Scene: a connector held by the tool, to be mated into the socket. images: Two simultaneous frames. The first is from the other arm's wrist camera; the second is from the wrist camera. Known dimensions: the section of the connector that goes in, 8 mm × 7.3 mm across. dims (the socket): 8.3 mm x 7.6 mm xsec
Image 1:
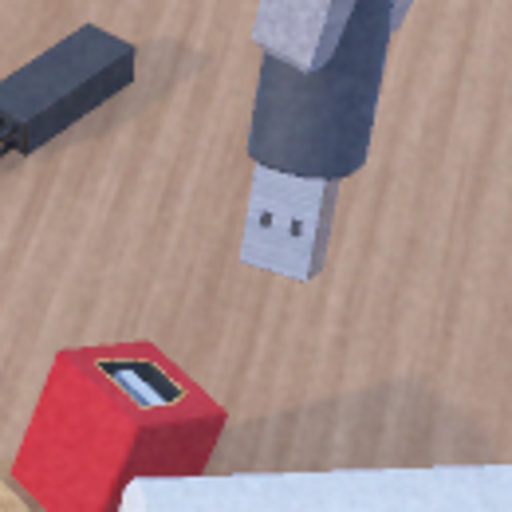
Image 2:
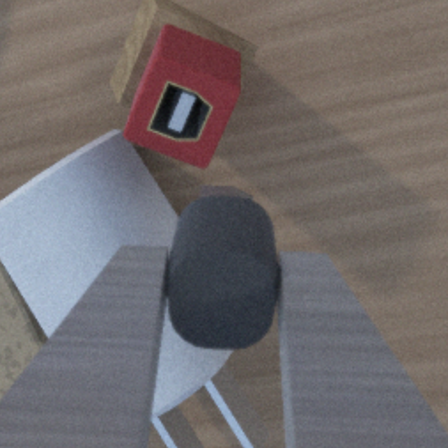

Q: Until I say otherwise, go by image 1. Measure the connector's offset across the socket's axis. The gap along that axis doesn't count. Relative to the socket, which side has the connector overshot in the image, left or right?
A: Right

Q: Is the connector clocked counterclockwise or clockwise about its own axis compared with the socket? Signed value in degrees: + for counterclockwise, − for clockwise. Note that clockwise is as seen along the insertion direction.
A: 20

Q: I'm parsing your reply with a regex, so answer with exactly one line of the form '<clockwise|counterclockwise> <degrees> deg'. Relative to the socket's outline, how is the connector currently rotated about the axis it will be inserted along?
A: counterclockwise 20 deg

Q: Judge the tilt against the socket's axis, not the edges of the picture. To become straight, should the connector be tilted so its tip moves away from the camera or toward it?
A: It should be tilted so its tip moves away from the camera.

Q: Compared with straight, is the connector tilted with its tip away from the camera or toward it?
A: It's tilted with its tip toward the camera.

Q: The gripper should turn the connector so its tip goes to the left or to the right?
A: So the tip goes to the left.

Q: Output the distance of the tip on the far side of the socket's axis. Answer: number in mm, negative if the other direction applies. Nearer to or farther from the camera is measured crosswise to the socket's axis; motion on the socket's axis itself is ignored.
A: 5

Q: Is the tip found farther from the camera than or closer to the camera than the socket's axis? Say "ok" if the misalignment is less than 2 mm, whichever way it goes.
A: Farther
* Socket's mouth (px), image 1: (143, 381)
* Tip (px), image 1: (286, 264)
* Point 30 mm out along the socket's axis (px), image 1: (241, 148)
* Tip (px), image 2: (226, 213)
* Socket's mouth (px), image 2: (181, 114)
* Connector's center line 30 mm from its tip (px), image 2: (221, 291)
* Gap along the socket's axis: 17 mm
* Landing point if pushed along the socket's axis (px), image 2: (228, 158)
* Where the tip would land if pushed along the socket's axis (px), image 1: (229, 394)
